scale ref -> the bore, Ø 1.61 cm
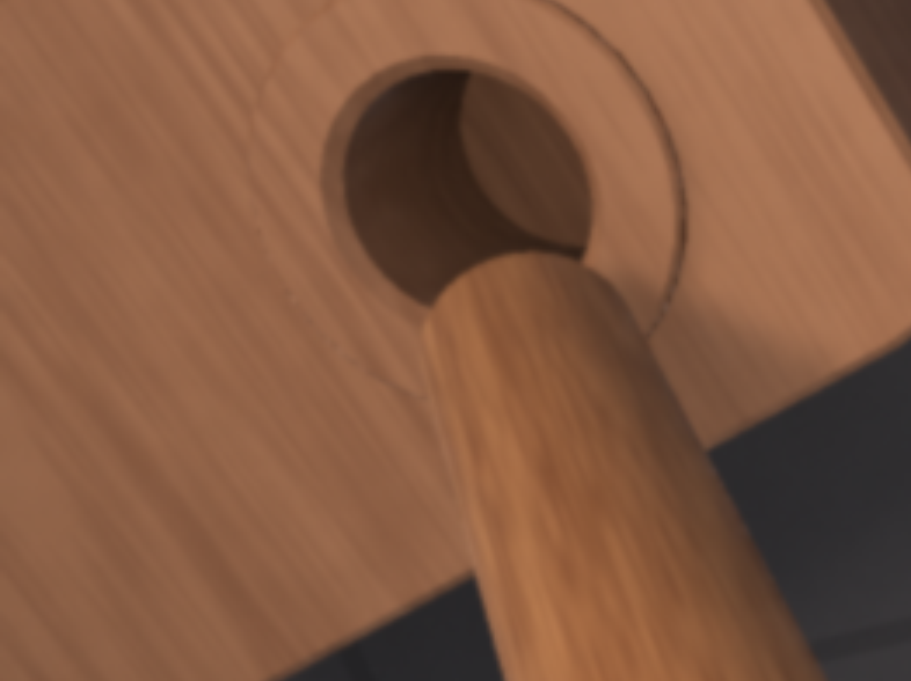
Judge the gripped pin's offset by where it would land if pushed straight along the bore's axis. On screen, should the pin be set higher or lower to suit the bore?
higher
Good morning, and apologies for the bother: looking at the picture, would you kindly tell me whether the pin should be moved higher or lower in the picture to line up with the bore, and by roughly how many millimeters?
Higher, by 9 mm
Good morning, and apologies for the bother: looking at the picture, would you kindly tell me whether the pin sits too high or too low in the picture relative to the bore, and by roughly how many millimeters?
Too low, by 9 mm
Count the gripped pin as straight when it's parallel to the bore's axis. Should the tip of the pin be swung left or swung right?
It should be swung right.
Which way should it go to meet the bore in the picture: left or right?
Left
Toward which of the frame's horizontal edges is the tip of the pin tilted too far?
Toward the top edge
